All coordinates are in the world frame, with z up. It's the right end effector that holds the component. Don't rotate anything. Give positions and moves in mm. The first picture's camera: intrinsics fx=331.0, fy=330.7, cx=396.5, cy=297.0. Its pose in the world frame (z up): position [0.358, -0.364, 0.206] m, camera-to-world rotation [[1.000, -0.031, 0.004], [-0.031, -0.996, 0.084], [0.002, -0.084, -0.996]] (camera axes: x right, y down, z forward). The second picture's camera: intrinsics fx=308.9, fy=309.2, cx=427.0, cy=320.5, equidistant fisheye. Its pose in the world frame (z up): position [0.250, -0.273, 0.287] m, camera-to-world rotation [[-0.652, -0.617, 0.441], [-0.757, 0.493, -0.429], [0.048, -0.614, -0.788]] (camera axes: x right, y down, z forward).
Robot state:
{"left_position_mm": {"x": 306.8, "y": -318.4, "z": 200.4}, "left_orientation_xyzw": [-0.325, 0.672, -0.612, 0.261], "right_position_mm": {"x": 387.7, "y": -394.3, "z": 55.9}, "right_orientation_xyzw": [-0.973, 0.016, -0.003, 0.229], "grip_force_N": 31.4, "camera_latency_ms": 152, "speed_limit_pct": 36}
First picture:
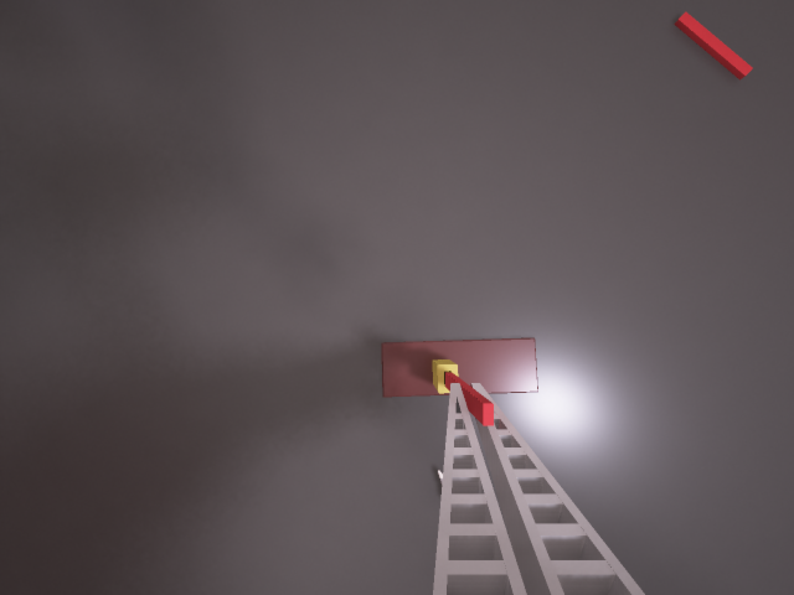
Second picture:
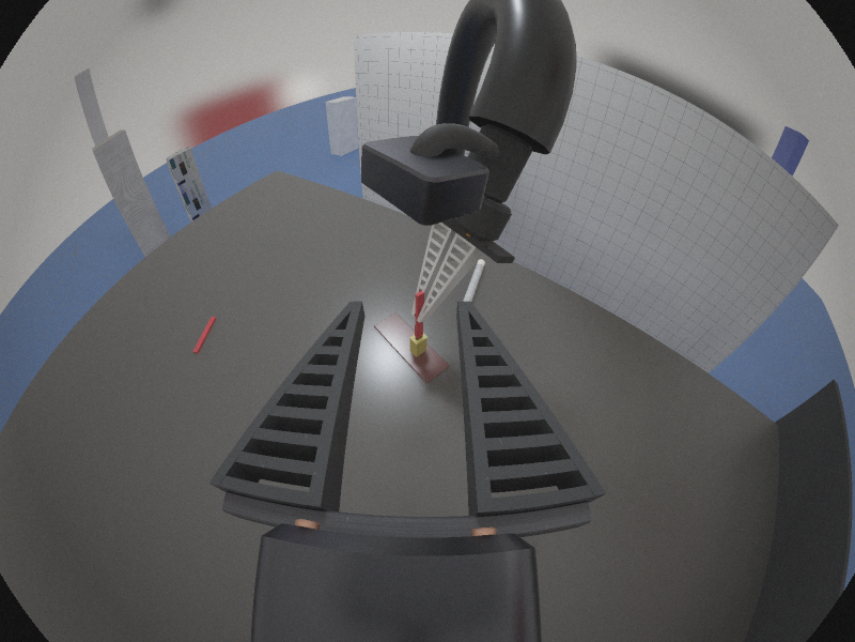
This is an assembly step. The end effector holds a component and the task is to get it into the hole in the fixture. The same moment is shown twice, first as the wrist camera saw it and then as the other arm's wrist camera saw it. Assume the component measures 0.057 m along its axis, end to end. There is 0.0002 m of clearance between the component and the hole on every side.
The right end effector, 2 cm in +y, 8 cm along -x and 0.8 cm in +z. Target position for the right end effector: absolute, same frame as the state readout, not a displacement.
{"x": 307.7, "y": -374.3, "z": 63.9}
